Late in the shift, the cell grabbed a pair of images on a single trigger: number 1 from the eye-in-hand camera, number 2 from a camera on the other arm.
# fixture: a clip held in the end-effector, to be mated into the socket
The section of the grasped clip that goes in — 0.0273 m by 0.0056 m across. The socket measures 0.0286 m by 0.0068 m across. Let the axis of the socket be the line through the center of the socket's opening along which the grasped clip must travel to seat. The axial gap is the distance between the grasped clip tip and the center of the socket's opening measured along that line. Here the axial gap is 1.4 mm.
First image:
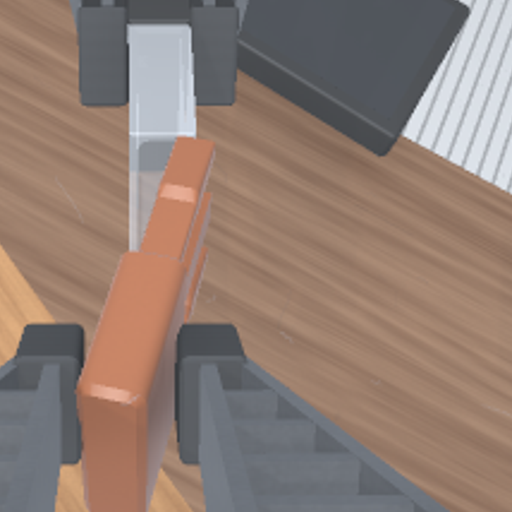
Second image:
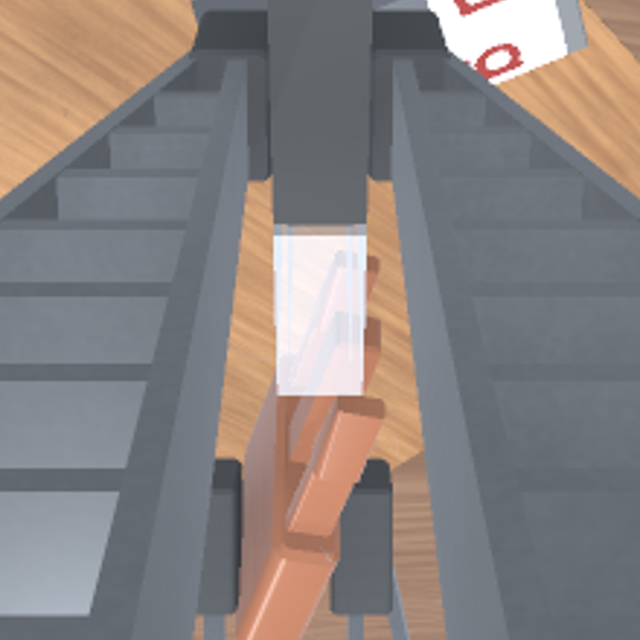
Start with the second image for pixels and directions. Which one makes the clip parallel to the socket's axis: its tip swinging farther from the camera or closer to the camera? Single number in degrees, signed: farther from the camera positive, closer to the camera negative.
+2

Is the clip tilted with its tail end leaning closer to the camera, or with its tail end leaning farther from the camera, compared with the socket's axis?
Farther

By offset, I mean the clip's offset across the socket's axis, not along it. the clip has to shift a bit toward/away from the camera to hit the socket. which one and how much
away, 4.1 mm

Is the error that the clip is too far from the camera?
No

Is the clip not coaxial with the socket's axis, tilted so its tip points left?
No

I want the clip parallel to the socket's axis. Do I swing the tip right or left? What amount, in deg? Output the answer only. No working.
Left, 15°
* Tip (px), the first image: (193, 200)
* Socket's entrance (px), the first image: (160, 214)
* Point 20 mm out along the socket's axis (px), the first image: (163, 316)
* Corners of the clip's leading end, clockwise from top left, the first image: (176, 134), (216, 141), (207, 259), (172, 252)
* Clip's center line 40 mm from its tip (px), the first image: (123, 424)
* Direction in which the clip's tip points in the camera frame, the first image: [0.25, -0.79, 0.56]
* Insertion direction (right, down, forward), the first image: [0.00, -0.79, 0.62]
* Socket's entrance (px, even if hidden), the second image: (320, 295)
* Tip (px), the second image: (359, 329)
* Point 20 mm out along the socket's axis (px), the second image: (320, 406)
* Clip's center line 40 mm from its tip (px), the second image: (279, 519)
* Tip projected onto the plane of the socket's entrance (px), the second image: (359, 321)
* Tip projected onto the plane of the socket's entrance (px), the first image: (192, 193)
